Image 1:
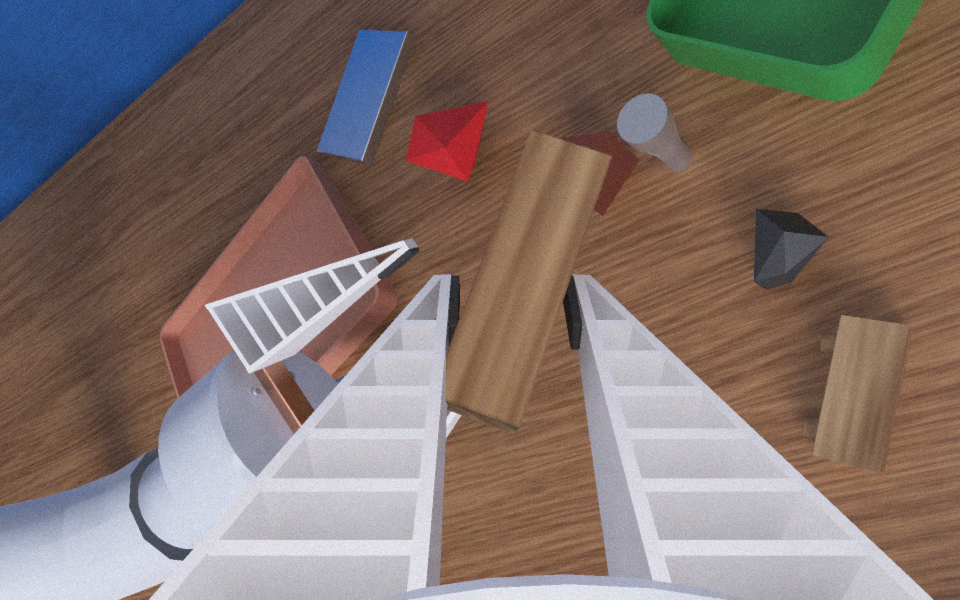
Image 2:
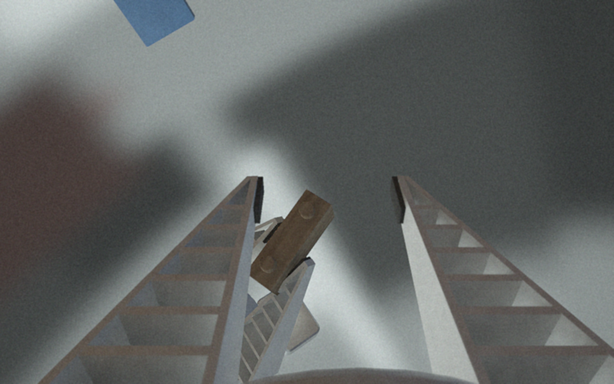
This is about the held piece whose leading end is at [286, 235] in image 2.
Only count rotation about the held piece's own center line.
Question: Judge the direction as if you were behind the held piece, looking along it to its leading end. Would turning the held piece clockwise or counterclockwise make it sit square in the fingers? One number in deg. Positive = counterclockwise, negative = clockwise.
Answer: 20
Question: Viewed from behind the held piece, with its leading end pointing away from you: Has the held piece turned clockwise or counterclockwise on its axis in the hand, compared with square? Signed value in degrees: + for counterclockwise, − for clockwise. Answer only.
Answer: -20
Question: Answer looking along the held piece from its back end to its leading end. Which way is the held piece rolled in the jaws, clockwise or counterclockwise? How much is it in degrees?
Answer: 20° clockwise
